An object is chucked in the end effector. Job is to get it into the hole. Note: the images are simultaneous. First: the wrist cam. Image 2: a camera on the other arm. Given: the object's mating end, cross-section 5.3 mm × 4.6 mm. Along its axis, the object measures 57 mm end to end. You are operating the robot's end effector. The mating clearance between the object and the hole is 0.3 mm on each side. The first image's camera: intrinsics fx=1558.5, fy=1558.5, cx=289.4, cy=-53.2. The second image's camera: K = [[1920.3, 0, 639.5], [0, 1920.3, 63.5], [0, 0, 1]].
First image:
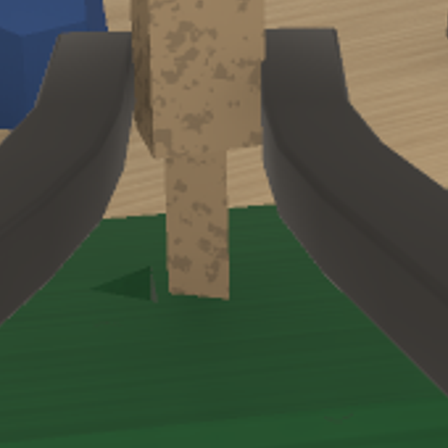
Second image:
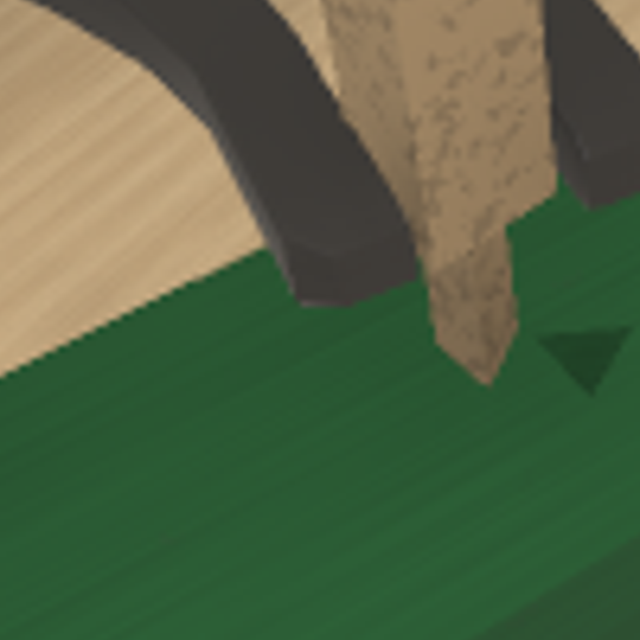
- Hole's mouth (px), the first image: (132, 285)
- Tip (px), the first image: (203, 287)
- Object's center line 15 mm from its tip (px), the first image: (199, 123)
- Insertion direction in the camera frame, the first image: [0.01, 0.96, 0.28]
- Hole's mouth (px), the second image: (586, 353)
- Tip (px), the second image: (481, 354)
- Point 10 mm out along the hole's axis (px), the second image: (576, 245)
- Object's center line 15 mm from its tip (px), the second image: (457, 188)
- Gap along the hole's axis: 0.9 mm
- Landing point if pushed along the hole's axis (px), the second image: (482, 364)
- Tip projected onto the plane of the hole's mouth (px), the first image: (204, 297)

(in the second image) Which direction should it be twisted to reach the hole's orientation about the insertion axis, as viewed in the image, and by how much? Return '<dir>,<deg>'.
clockwise,7

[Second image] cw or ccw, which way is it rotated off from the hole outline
ccw

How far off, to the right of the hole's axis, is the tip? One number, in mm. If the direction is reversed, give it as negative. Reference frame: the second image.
-6.7

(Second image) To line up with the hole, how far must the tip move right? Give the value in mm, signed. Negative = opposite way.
6.7

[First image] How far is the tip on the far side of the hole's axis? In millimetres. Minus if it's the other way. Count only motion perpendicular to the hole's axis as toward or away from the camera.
-2.8

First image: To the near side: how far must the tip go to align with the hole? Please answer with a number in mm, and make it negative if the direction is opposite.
-2.8
